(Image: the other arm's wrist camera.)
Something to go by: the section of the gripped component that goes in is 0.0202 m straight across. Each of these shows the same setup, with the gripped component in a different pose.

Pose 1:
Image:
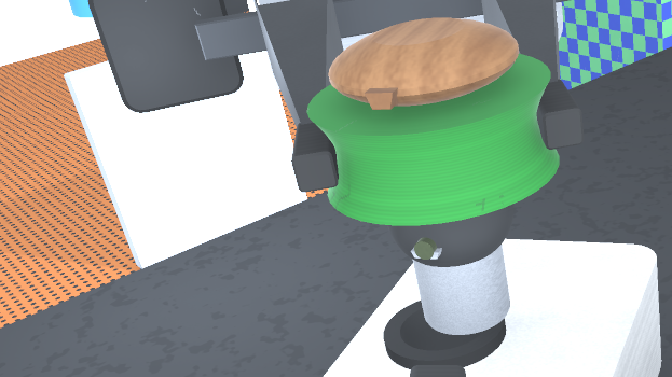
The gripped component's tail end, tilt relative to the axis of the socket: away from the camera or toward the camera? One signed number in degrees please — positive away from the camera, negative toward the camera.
0
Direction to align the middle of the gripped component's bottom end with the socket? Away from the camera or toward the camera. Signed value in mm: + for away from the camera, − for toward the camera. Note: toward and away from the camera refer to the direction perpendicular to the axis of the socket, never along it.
0
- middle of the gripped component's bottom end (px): (467, 312)
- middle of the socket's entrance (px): (443, 325)
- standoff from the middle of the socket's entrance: 2 mm

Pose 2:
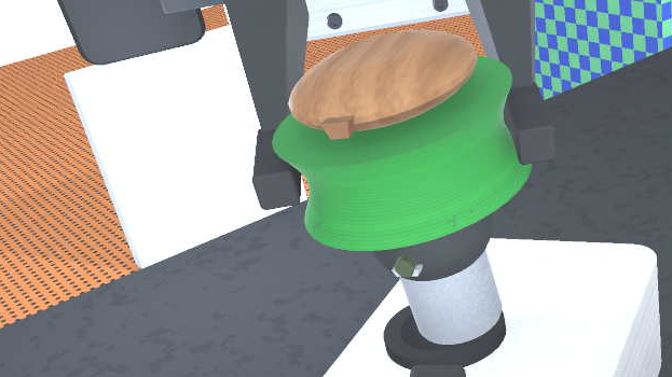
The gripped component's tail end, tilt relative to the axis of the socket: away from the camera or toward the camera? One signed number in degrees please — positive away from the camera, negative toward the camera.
-2
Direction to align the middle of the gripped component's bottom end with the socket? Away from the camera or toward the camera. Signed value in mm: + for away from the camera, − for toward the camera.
1
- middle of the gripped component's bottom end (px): (460, 318)
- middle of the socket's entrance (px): (443, 325)
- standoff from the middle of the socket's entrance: 1 mm

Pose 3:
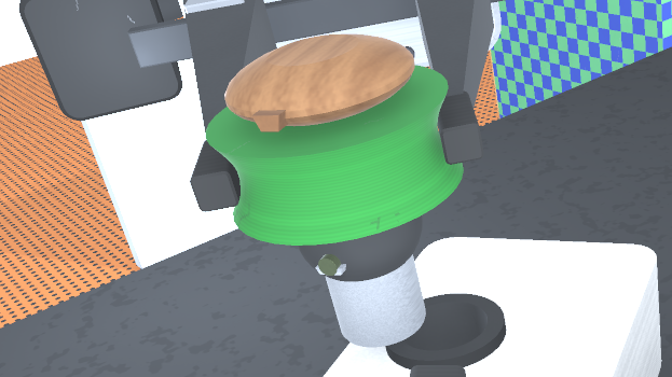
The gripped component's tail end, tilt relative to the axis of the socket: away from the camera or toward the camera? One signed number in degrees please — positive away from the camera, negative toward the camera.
-1
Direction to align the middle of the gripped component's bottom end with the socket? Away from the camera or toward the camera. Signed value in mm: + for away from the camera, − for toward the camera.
-4
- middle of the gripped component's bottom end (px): (384, 323)
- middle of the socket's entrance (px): (443, 325)
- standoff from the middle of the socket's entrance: 2 mm

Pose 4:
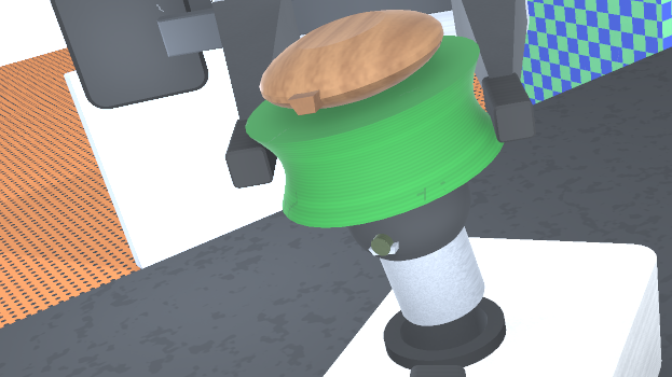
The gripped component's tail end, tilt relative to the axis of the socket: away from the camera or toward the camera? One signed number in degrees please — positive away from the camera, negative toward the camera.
0
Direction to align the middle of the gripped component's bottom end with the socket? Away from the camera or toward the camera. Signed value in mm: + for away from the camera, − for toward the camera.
-2
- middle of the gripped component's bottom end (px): (444, 301)
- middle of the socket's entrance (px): (443, 325)
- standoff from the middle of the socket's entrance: 5 mm

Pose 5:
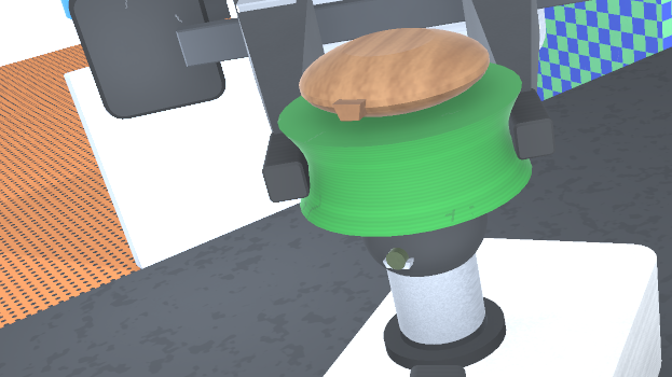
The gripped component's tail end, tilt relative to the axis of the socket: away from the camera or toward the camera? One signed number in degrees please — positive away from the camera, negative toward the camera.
0
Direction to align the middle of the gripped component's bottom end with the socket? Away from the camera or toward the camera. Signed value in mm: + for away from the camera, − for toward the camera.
0
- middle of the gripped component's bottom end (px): (443, 321)
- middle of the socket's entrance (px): (443, 325)
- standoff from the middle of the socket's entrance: 1 mm

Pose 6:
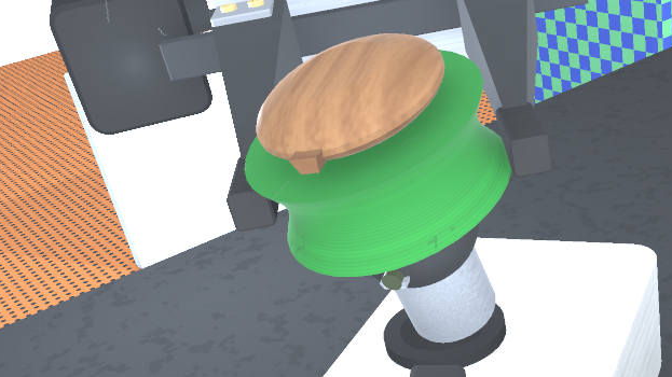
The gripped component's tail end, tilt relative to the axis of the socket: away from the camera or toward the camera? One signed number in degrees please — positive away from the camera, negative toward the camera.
-9
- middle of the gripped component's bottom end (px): (455, 312)
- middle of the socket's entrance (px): (443, 325)
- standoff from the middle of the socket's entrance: 3 mm

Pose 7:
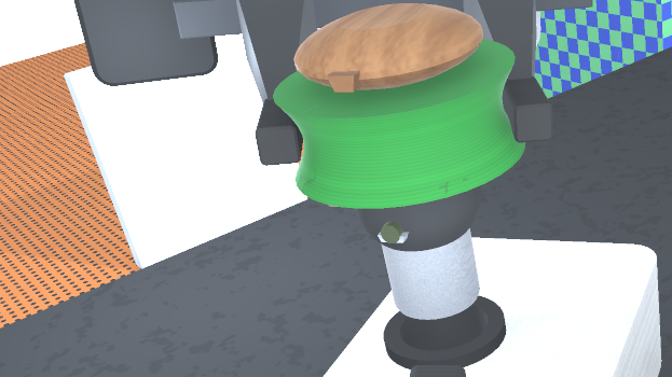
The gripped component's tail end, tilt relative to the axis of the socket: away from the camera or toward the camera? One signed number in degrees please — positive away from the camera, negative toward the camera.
0
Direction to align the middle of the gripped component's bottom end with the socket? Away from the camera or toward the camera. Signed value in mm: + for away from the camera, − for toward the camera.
-4
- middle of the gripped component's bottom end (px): (437, 297)
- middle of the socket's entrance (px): (443, 325)
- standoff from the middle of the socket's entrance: 5 mm

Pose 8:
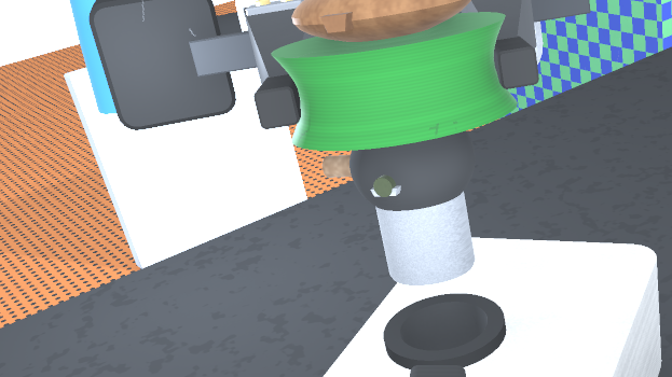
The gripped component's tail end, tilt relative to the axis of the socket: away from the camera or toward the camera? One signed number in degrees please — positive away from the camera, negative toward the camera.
8
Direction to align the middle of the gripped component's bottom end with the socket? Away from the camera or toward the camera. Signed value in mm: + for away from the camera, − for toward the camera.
-7
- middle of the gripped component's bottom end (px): (433, 269)
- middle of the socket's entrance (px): (443, 325)
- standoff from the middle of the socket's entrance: 11 mm
